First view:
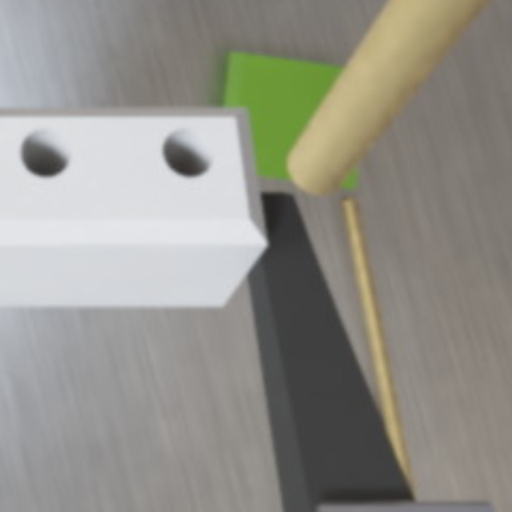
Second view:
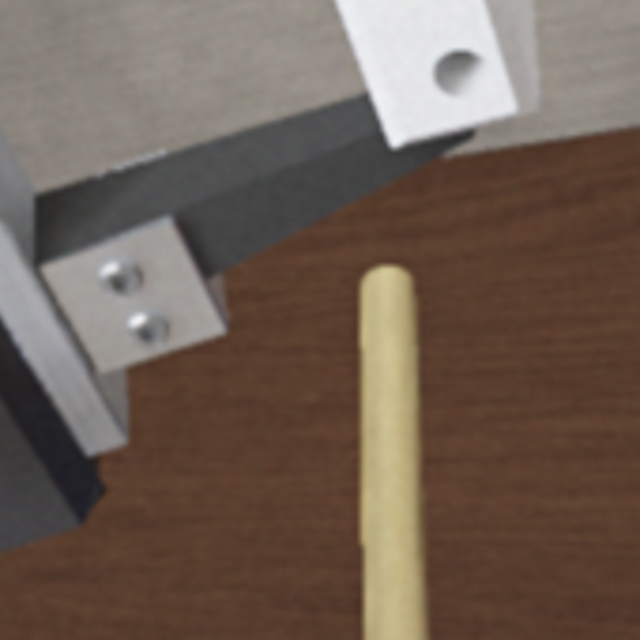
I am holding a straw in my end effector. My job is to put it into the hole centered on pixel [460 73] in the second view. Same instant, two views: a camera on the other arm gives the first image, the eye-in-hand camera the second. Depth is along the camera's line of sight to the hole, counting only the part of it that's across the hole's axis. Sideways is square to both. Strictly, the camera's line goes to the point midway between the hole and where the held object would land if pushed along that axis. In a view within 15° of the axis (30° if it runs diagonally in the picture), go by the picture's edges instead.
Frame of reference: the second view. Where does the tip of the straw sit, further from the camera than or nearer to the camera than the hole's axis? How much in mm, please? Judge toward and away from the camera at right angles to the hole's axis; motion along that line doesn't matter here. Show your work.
The second view: leading end at (388, 287), hole at (460, 73)
The first view: leading end at (315, 168), hole at (187, 152)
Let g be the gap along the axis, d the offset away from the second view's camera, and s the offset to the right in the second view
s ≈ -7.4 mm
In the second view it looks 20.8 mm out along the axis: 0.55 g + 0.83 d + 0.03 s = 20.8
In the first view it looks 11.4 mm across the axis (right is positive): 0.99 d - 0.17 s = 11.4
Solving: g = 22.8 mm, d = 10.2 mm
=> further, 10.2 mm

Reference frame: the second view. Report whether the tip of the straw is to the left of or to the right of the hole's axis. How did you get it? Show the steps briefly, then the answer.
Leading end at (388, 287), hole at (460, 73)
Gap along the axis ≈ 22.3 mm
Pushed straight in, it lands at (391, 154)
Its miss has a component of 68.8 px to the left
Scale that way ≈ 9.35 px/mm
Offset = 68.8 / 9.35 = 7.4 mm
=> left

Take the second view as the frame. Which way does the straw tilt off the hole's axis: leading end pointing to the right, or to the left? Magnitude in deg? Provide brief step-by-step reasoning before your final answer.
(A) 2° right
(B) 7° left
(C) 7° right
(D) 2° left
Leading end at (388, 287)
30 mm back along its center line: (393, 509)
If it were straight, that would be at (382, 505)
The difference has a component of 10.8 px to the right
At about 11.19 px/mm, that's 10.8 / 11.19 = 1.0 mm
Its tail end leans asin(1.0 / 30) = 2° that way, so its leading end points to the left
=> D

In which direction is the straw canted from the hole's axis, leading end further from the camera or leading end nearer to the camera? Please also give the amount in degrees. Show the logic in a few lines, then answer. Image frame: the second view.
Leading end at (388, 287)
30 mm back along its center line: (393, 509)
If it were straight, that would be at (382, 505)
The difference has a component of 4.2 px further from the camera
At about 7.63 px/mm, that's 4.2 / 7.63 = 0.6 mm
Its tail end leans asin(0.6 / 30) = 1° that way, so its leading end points nearer to the camera
=> nearer, 1°
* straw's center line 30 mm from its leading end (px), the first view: (430, 9)
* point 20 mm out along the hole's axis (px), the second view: (462, 190)
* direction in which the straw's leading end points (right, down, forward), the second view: [-0.03, -0.74, 0.68]
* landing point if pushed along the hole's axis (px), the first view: (266, 238)

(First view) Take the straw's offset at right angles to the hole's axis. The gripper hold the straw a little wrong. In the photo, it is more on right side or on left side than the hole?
Right side

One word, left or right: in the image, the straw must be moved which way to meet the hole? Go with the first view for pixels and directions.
left
